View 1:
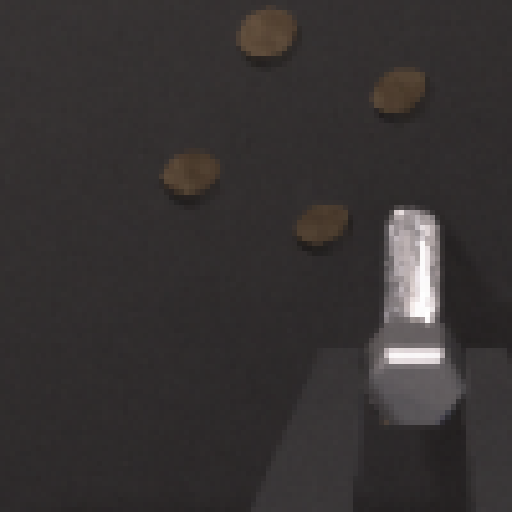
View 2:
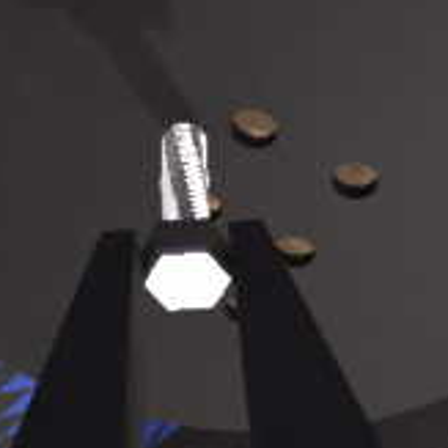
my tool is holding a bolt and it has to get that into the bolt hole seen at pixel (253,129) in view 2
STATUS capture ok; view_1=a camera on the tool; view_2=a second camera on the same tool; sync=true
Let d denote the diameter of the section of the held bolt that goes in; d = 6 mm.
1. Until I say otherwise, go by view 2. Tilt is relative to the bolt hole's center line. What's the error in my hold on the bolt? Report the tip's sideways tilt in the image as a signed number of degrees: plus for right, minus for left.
-12°

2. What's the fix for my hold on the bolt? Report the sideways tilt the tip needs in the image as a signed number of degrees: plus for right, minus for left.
12°

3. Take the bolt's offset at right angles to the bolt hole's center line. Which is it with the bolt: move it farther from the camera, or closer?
Move it closer to the camera, 3 mm.

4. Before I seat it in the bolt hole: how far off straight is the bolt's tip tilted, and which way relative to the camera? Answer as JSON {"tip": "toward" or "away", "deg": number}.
{"tip": "away", "deg": 8}

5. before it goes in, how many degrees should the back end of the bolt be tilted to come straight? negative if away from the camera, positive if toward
-8°

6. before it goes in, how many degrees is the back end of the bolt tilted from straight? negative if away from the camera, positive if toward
+8°

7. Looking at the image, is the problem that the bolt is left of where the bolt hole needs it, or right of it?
It's left of it.
